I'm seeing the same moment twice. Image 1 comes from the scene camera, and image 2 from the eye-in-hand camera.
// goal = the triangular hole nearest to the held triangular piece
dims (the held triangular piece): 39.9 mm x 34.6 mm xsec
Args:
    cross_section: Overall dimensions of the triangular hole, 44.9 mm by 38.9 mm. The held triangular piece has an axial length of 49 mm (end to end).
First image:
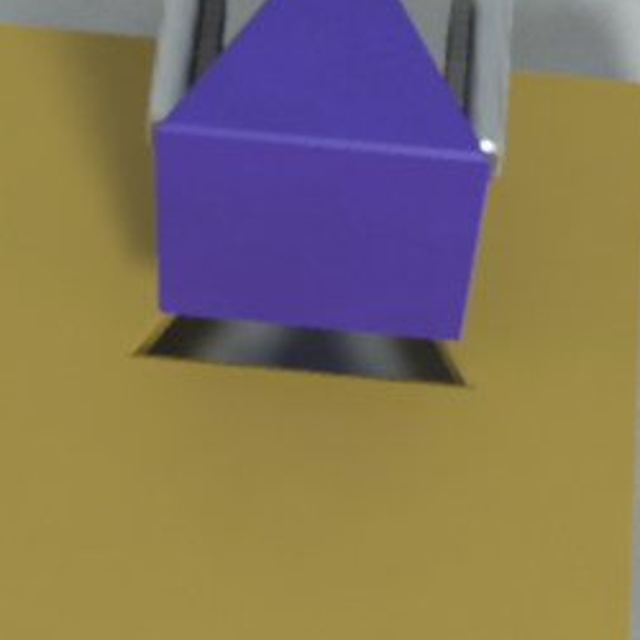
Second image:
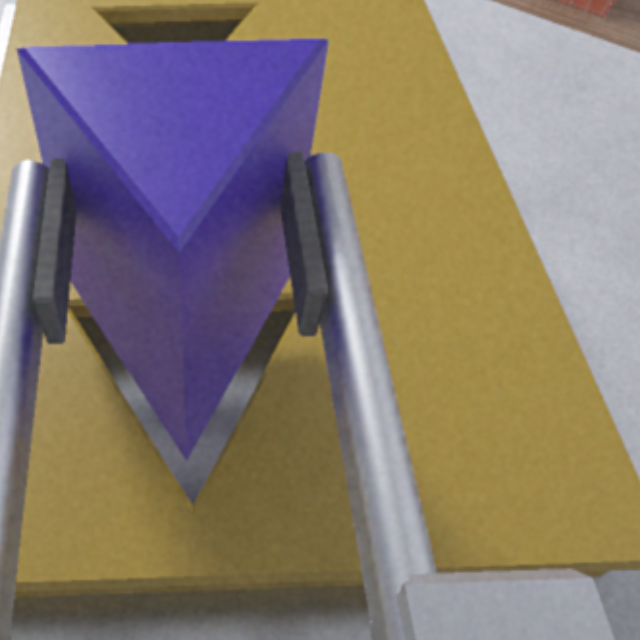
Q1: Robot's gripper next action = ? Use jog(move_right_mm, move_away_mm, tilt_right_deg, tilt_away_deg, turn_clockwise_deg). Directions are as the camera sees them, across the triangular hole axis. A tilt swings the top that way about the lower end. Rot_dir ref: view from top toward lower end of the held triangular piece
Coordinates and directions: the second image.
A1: jog(0.7, 0.1, 0, 0, 0)
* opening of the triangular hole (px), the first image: [308, 280]
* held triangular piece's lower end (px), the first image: [316, 252]
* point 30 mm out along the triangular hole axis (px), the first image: [316, 173]
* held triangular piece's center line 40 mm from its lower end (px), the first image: [328, 100]
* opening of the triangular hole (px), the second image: [187, 358]
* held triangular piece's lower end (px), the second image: [182, 333]
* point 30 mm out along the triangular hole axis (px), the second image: [185, 250]
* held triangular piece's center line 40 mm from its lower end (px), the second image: [176, 157]
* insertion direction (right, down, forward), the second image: [0.01, 0.64, 0.77]
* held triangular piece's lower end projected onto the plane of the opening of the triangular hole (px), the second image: [183, 358]
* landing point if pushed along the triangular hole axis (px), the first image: [314, 281]
